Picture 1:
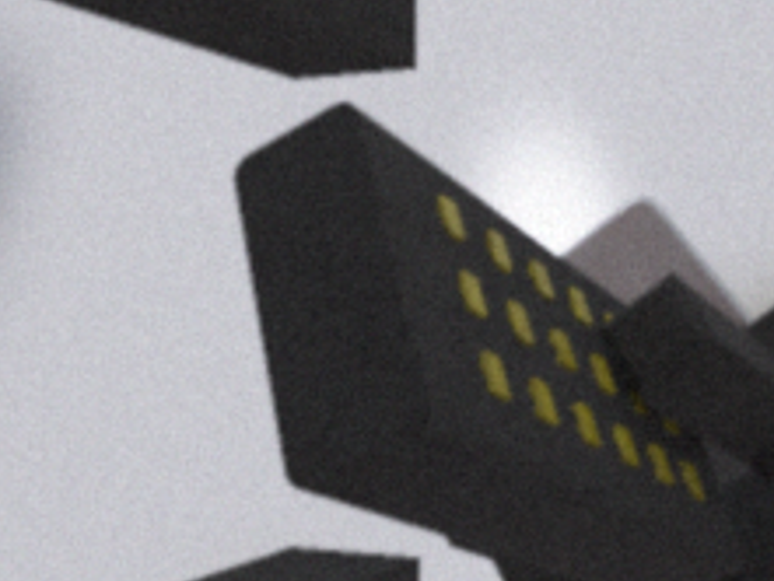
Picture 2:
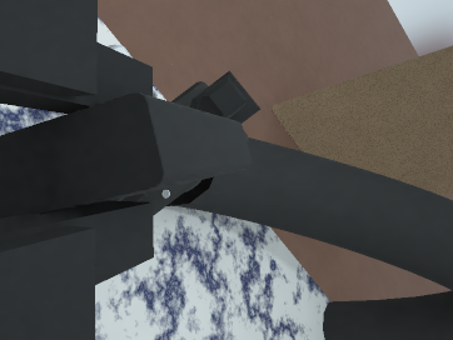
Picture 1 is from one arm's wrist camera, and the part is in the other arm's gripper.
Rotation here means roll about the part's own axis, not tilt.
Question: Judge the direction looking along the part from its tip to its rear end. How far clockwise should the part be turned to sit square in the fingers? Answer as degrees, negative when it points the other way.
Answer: -13
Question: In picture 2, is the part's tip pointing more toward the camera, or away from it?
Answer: away
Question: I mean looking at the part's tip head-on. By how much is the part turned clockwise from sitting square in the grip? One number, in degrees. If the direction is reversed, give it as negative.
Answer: 13
